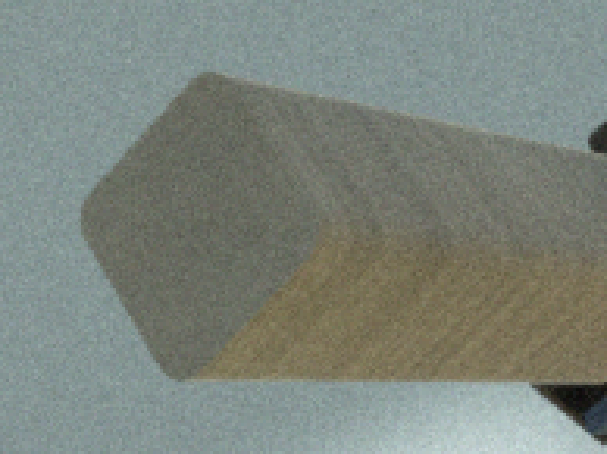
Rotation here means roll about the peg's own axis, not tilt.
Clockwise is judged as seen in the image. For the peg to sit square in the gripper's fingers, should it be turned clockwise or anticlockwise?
clockwise
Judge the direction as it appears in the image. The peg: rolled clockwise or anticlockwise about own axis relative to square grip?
anticlockwise
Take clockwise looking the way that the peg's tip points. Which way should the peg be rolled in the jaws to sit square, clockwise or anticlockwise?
anticlockwise
